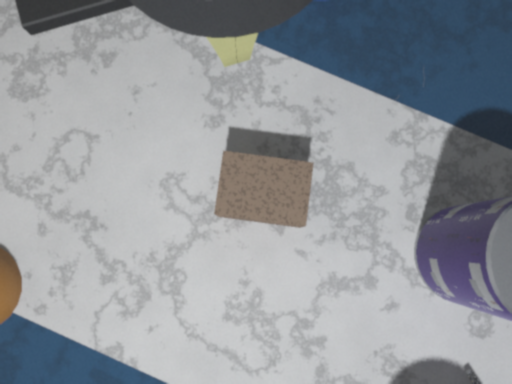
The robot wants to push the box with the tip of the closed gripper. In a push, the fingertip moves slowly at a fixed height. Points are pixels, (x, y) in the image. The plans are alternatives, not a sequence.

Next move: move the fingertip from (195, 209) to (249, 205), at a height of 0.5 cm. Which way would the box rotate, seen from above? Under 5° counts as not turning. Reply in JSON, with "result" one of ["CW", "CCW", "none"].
{"result": "CCW"}

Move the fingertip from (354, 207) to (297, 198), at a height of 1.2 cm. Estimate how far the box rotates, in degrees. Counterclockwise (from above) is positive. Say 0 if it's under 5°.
0

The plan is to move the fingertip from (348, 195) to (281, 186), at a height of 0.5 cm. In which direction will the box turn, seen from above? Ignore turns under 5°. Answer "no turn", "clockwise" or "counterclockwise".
counterclockwise

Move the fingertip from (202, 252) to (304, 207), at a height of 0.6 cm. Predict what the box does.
It slides, and turns counterclockwise by about 25° (seen from above).

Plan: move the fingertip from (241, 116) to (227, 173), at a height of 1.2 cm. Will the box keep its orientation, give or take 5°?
No.

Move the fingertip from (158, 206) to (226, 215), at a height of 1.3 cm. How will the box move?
It slides, and turns counterclockwise by about 15° (seen from above).

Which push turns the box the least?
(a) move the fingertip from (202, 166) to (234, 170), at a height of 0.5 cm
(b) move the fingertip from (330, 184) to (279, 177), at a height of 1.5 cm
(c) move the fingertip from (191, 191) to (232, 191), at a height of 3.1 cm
(c)
